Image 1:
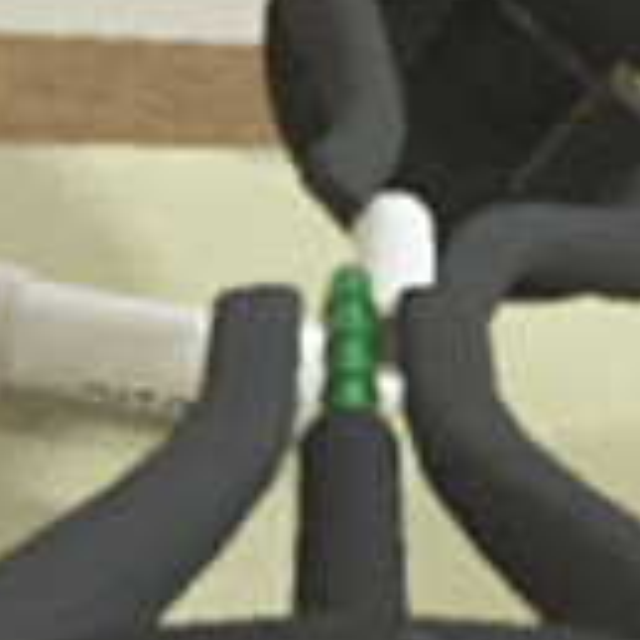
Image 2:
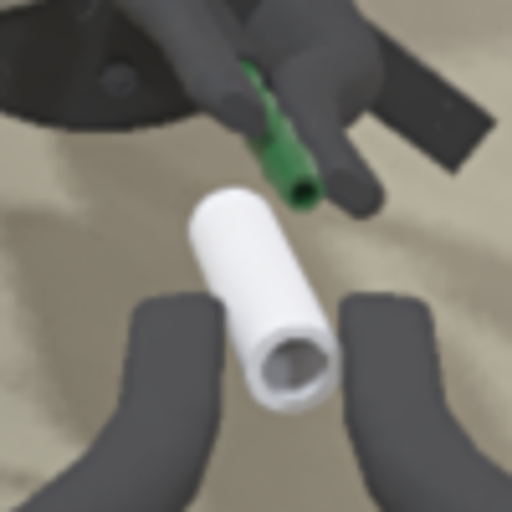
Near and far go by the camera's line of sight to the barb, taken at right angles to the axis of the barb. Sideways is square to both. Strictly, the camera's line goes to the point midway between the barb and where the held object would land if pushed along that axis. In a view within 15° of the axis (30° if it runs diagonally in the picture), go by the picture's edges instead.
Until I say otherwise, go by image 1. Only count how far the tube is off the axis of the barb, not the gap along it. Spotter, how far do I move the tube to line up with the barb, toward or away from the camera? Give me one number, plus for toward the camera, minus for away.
+5.7 mm

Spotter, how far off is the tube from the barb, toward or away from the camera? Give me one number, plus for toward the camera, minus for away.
-5.7 mm

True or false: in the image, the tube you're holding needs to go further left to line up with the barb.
True

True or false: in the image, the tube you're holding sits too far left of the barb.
False
